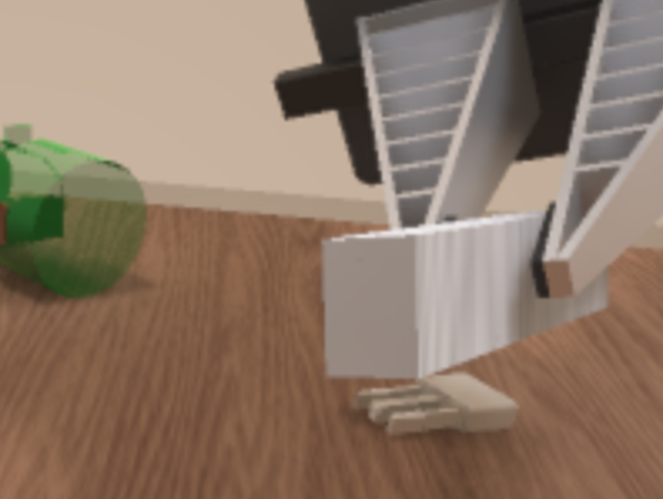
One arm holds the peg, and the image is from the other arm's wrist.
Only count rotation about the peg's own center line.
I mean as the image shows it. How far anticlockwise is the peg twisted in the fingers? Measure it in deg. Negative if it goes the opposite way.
-4.1

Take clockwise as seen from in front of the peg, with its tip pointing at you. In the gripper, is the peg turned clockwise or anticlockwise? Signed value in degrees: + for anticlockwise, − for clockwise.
-4.1
